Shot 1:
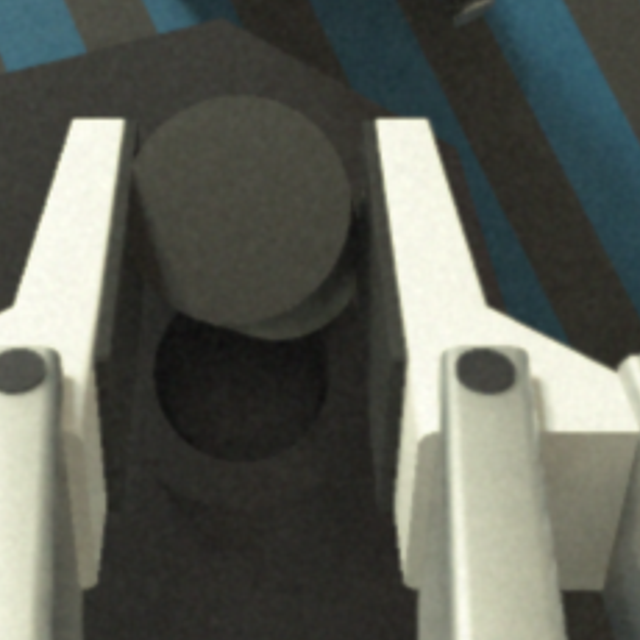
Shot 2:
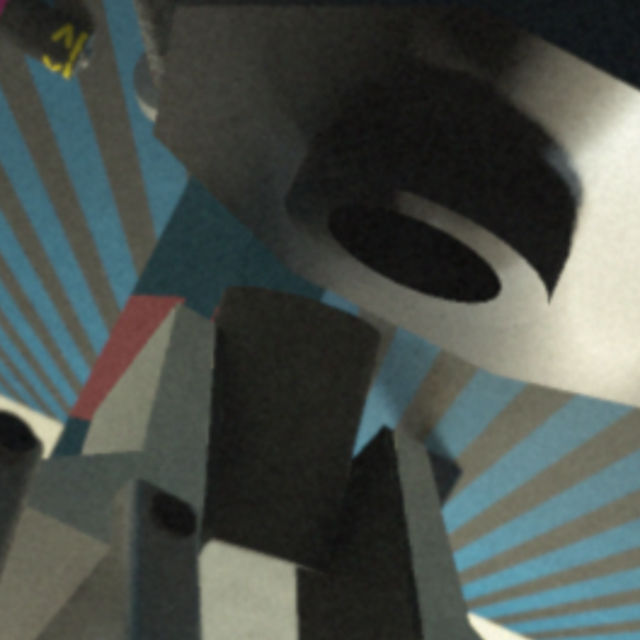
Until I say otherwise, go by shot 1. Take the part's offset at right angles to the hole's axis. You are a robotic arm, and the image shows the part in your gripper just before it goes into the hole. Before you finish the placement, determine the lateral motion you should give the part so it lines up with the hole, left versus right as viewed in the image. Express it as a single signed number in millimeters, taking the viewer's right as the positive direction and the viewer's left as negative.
-4 mm
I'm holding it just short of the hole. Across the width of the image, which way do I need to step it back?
To the left.
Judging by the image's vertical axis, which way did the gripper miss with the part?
Up
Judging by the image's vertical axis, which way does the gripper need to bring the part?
Down
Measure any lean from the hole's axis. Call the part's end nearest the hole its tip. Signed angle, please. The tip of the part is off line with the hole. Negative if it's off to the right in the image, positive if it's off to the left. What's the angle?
-9°
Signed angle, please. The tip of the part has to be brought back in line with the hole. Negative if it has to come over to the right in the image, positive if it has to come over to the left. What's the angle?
9°
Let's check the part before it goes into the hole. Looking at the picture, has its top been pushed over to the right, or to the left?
Left
